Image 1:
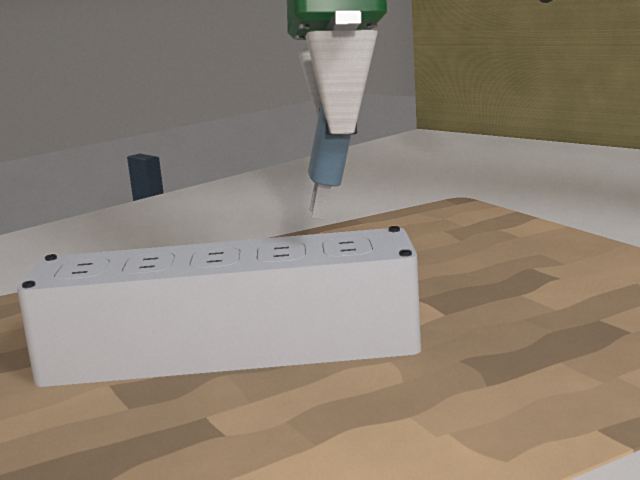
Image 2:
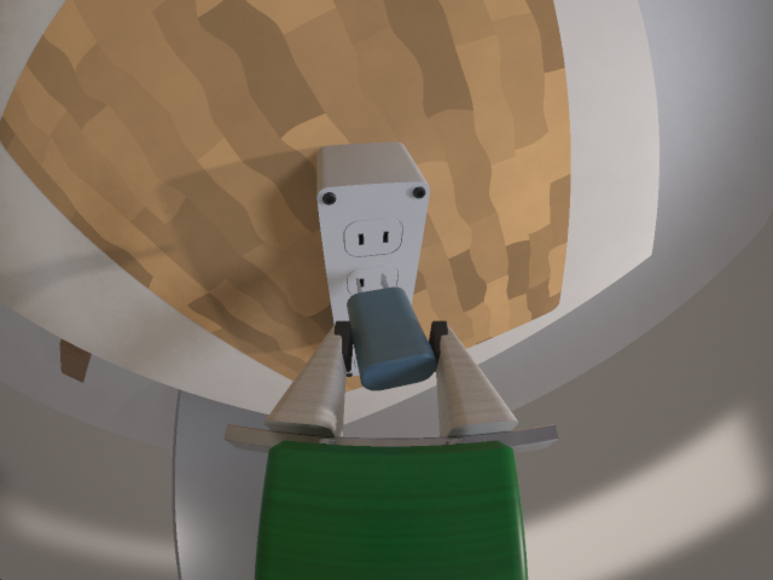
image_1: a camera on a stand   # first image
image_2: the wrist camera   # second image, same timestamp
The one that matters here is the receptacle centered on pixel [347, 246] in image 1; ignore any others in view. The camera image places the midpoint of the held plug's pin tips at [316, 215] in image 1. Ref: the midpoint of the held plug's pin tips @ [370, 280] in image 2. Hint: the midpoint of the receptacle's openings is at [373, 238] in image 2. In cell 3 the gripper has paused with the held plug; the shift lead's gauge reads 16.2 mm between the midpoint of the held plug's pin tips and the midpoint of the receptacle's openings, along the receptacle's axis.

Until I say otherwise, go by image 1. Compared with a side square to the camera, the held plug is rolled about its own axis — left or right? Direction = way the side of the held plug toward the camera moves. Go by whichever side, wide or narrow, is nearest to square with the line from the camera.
right
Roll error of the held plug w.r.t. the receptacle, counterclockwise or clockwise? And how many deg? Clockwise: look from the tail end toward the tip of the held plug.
counterclockwise, 3°
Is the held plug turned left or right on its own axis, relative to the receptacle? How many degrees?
right, 3°
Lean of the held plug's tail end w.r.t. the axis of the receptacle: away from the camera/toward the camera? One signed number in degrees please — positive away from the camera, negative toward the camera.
0
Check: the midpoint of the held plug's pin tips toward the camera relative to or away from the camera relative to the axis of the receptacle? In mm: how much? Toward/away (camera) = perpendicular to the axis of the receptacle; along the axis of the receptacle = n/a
away, 4 mm
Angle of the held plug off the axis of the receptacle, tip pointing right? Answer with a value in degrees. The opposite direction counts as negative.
-15
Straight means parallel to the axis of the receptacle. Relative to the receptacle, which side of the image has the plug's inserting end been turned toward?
Left
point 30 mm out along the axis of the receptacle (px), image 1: [343, 187]
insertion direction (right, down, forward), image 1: [0.07, 0.95, 0.29]
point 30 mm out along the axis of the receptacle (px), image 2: [384, 281]
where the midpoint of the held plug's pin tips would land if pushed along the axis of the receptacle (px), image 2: [365, 259]
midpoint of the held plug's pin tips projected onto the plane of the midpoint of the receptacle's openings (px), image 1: [318, 246]
